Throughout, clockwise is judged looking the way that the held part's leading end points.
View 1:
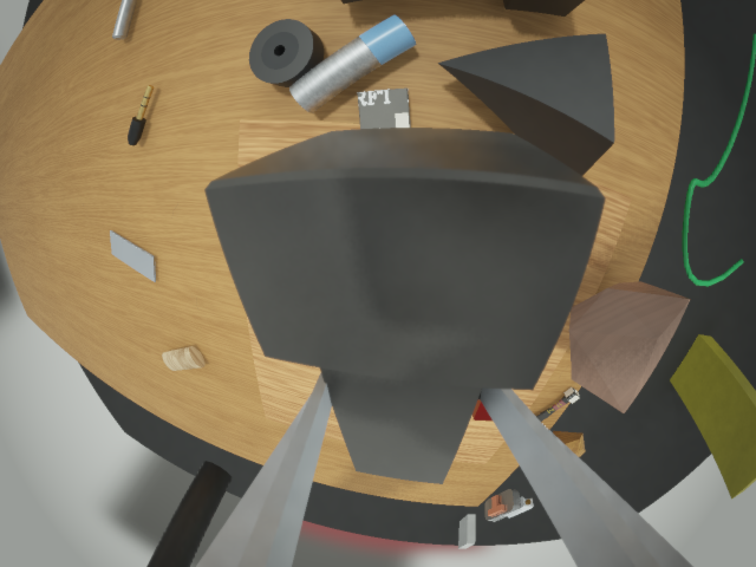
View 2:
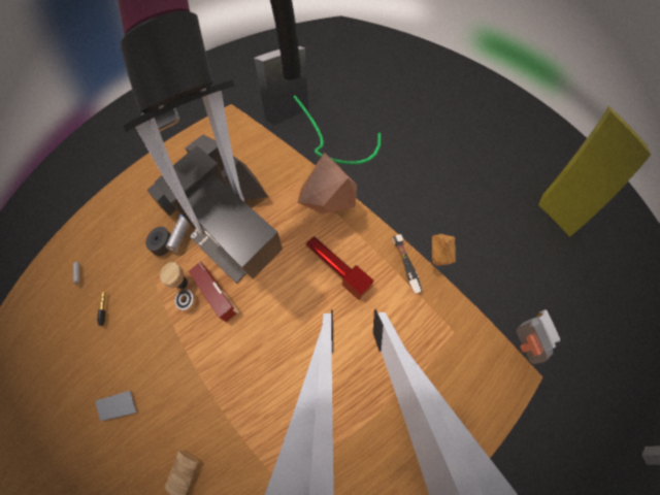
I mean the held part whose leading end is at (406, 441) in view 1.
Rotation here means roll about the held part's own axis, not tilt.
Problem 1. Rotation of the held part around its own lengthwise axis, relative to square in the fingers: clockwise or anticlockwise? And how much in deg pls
13 degrees clockwise
